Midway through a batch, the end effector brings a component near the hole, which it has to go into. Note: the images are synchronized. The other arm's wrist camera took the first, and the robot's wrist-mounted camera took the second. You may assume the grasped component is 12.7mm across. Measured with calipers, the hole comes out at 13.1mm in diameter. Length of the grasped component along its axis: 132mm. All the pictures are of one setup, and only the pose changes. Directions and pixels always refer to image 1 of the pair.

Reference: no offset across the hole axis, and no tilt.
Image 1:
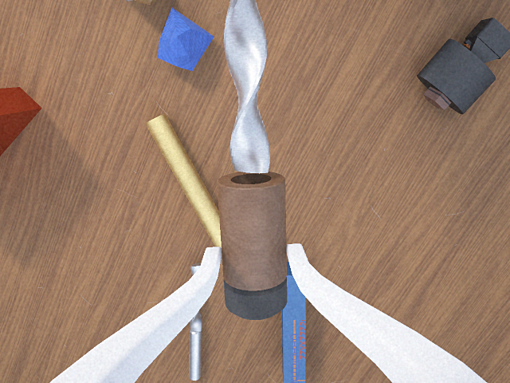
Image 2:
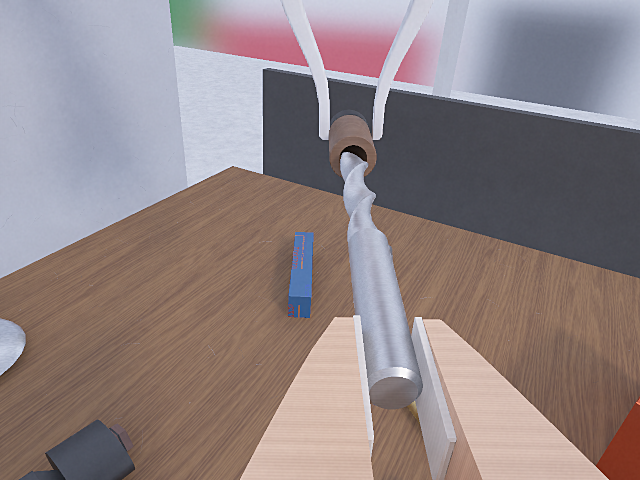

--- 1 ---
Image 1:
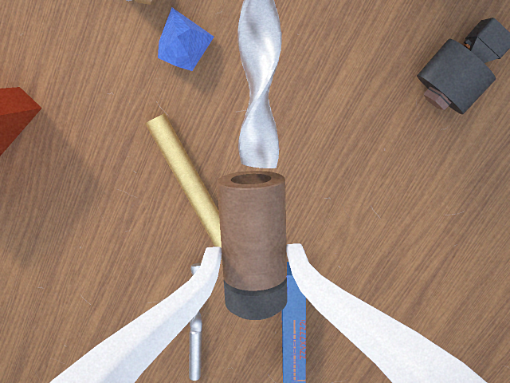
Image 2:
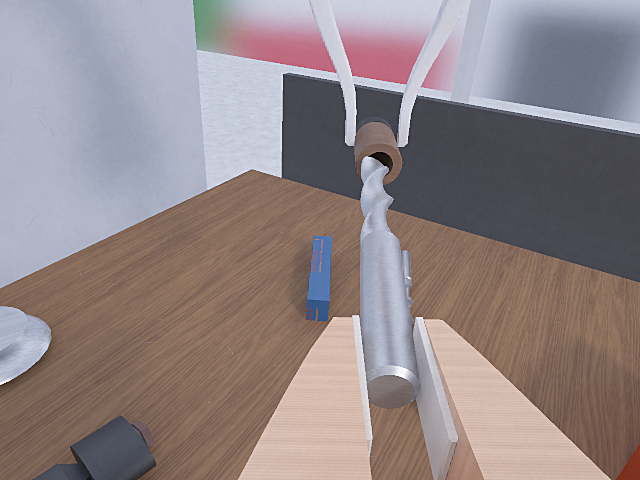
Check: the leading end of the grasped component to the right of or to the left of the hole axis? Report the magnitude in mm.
right, 2.5 mm
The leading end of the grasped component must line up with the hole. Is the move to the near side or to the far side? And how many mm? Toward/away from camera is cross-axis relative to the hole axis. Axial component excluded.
far side, 1.5 mm
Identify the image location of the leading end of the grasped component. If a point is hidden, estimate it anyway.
(258, 165)
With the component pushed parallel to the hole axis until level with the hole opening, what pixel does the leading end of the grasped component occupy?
(259, 179)

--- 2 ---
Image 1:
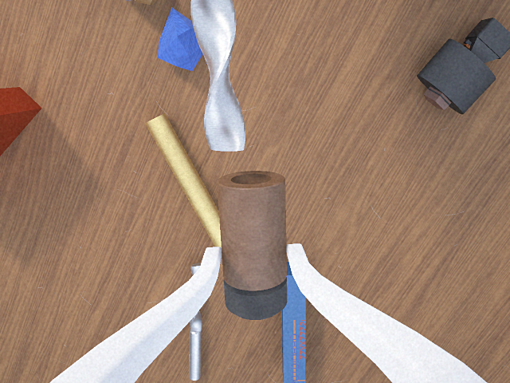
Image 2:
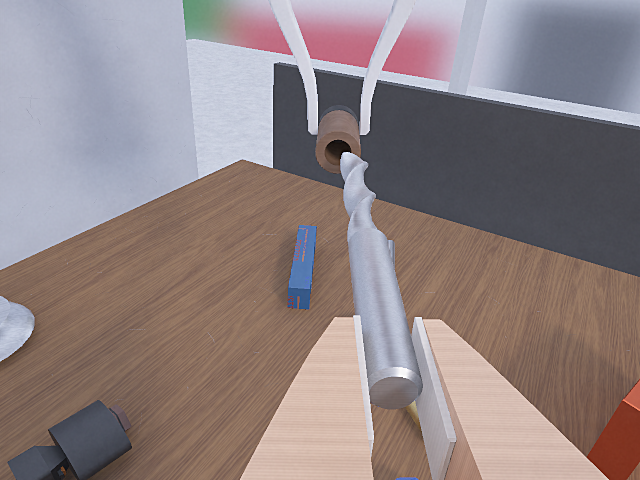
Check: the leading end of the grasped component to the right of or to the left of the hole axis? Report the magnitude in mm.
left, 7.2 mm
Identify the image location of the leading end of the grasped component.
(226, 149)
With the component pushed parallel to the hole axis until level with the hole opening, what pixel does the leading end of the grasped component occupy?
(228, 179)

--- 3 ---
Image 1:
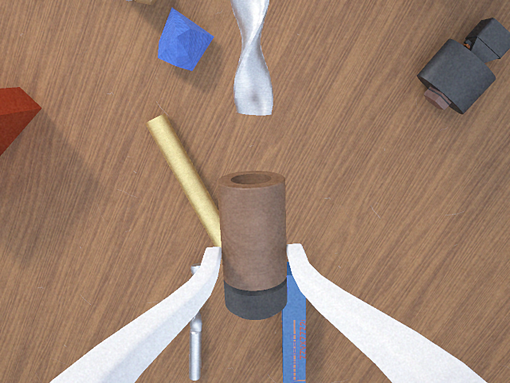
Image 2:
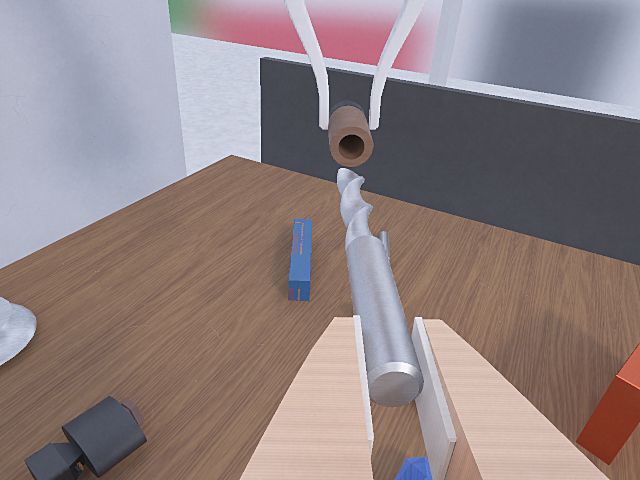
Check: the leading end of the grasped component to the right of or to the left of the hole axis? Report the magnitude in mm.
right, 1.8 mm
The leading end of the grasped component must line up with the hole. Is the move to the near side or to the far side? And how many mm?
near side, 6.9 mm
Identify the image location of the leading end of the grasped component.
(254, 113)
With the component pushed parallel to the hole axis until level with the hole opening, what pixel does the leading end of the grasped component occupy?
(256, 173)

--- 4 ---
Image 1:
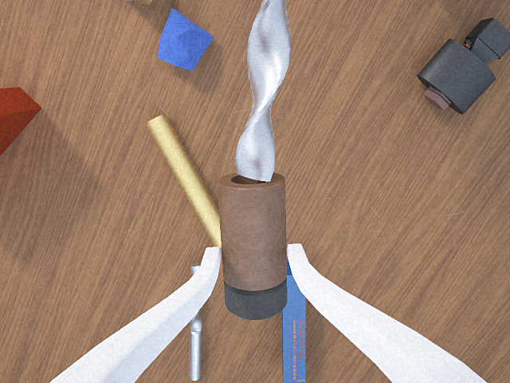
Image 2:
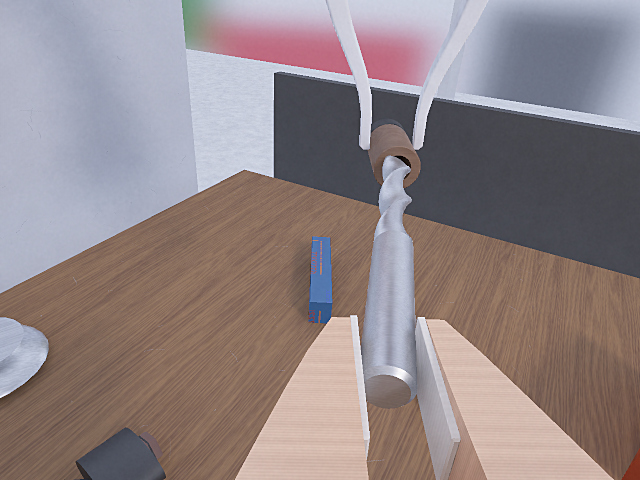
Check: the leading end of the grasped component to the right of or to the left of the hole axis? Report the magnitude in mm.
right, 0.6 mm
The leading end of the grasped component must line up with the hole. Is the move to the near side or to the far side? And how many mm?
far side, 2.6 mm
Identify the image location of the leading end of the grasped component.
(252, 176)
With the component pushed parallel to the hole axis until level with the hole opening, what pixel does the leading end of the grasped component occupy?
(253, 180)

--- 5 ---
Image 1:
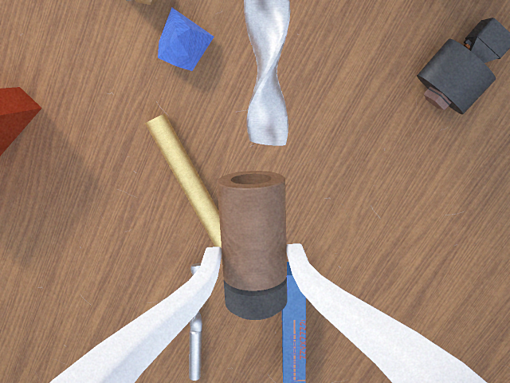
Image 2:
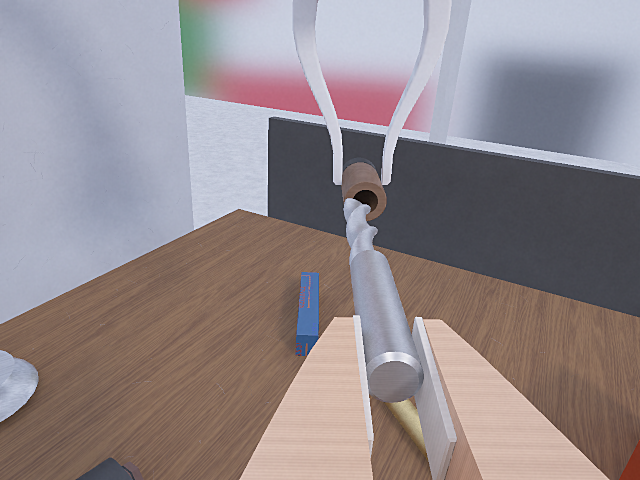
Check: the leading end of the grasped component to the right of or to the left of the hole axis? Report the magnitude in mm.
right, 5.5 mm
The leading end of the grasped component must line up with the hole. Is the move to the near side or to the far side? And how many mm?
far side, 2.0 mm
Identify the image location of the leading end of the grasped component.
(267, 142)
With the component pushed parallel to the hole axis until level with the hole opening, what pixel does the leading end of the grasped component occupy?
(268, 179)
